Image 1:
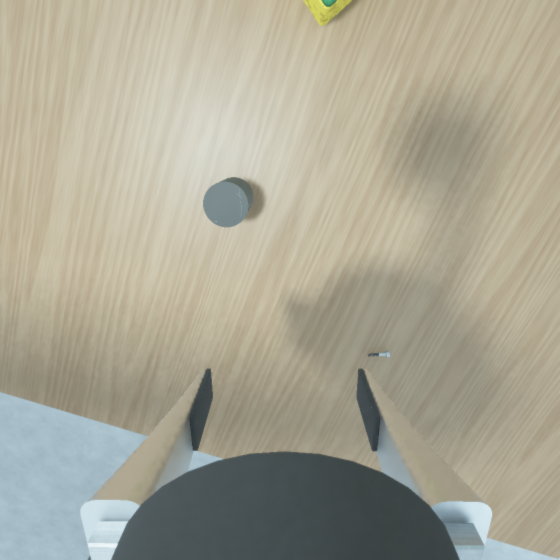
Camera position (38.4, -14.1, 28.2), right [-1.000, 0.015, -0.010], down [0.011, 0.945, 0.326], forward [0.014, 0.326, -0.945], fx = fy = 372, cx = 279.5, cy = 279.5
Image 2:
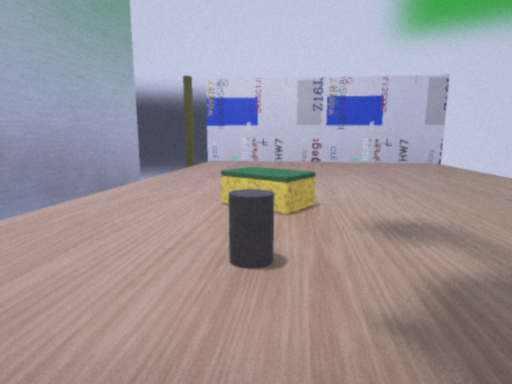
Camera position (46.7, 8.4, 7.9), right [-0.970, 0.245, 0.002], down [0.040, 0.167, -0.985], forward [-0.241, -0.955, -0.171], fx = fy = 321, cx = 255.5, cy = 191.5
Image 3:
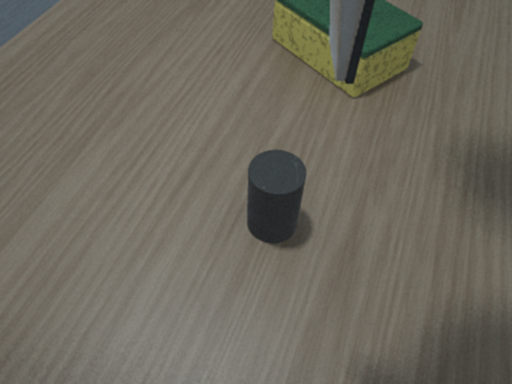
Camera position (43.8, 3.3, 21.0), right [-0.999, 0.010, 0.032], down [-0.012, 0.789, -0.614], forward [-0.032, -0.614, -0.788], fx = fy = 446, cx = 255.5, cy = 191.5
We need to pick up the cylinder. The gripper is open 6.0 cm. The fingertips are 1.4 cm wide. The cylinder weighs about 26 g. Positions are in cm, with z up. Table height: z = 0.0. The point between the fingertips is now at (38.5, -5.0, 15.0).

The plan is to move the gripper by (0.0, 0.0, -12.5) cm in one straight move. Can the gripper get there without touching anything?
Yes.
